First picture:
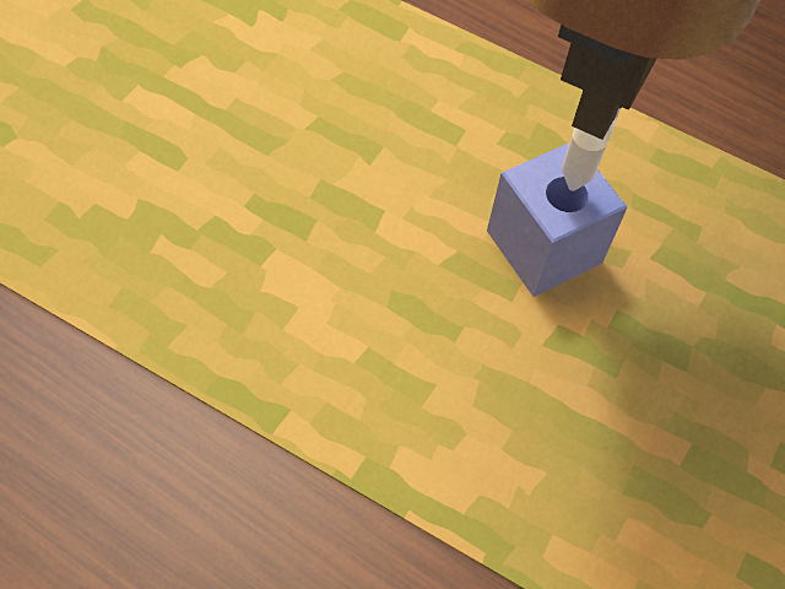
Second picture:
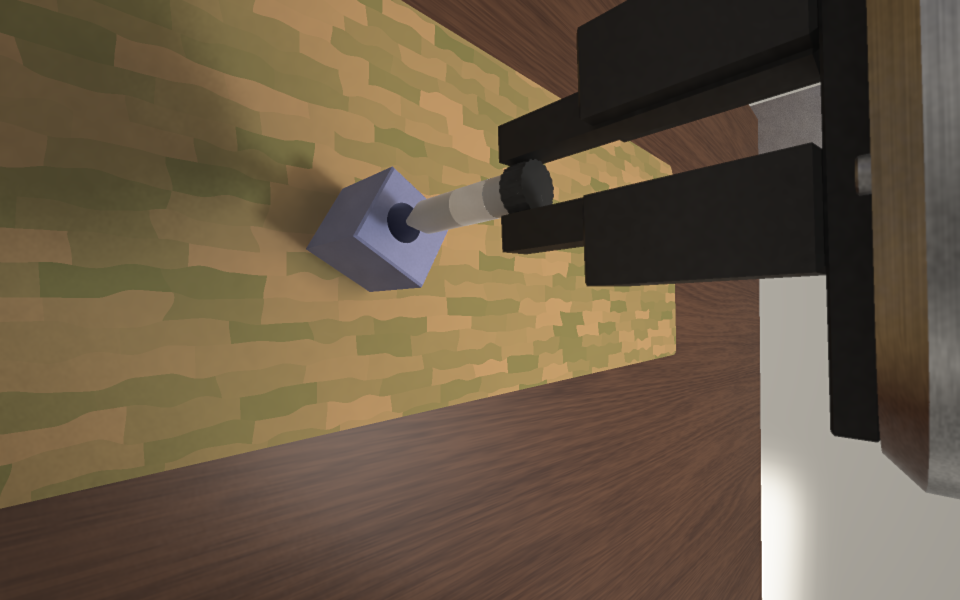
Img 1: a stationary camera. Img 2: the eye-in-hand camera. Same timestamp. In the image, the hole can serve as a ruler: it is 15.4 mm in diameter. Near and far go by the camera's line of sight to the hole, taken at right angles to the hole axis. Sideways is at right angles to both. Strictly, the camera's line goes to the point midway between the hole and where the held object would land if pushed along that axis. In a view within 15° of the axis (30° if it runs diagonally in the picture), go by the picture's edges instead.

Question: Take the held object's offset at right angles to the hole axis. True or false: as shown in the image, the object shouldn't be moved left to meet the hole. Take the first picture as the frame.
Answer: False
